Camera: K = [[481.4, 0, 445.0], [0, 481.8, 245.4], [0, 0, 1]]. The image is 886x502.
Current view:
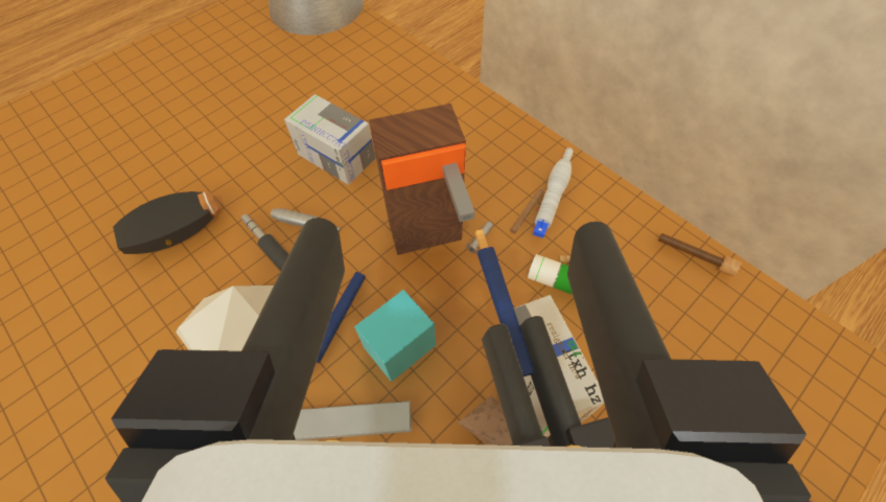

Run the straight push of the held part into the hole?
Not yet. Swing the held part's back end 5° nearer to the camera, pivoting on its leading end. Roll it 4° anticlockwise, as seen from its back end. Move the held part 3.4 mm to the left and 1.2 mm nearer to the camera. Then slide it straight in.

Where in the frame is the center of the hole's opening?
[467, 217]

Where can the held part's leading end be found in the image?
[479, 231]

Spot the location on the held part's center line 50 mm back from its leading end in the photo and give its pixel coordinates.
[507, 316]

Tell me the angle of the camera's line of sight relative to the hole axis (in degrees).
58°

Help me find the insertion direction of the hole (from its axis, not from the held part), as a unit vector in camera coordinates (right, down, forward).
[-0.26, -0.83, 0.50]

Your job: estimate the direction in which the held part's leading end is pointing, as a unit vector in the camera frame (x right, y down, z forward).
[-0.26, -0.87, 0.42]

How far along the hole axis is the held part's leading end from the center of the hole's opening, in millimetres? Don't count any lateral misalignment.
10.3 mm

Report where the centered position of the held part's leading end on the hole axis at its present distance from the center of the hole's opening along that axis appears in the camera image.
[472, 232]

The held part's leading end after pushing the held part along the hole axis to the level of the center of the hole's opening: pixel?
[473, 216]

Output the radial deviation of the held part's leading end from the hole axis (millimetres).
3.6 mm
